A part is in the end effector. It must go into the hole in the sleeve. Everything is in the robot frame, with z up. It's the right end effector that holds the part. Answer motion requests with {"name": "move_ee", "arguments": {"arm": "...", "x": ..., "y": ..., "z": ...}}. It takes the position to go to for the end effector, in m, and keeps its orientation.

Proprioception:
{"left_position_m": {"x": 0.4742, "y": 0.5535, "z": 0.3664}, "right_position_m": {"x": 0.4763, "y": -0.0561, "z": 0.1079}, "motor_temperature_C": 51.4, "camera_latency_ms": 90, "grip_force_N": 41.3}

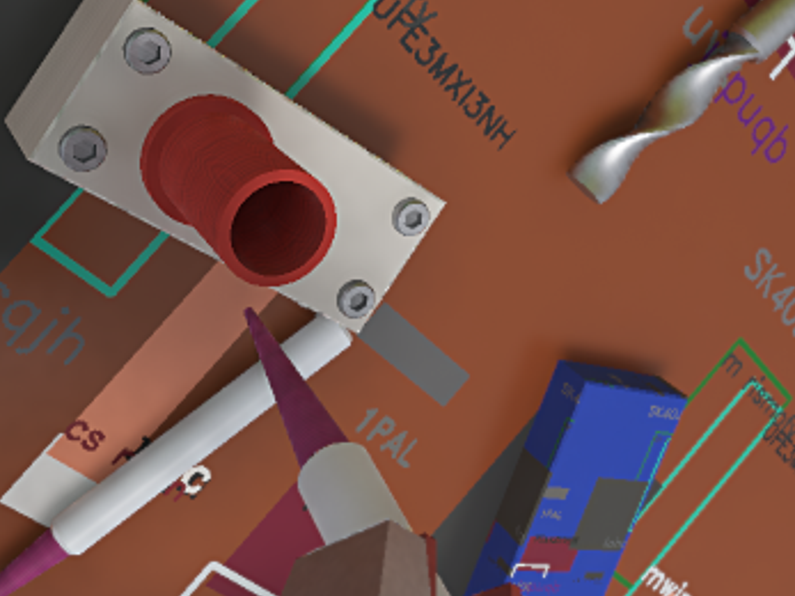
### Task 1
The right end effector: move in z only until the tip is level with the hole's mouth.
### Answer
{"name": "move_ee", "arguments": {"arm": "right", "x": 0.4763, "y": -0.0561, "z": 0.0989}}
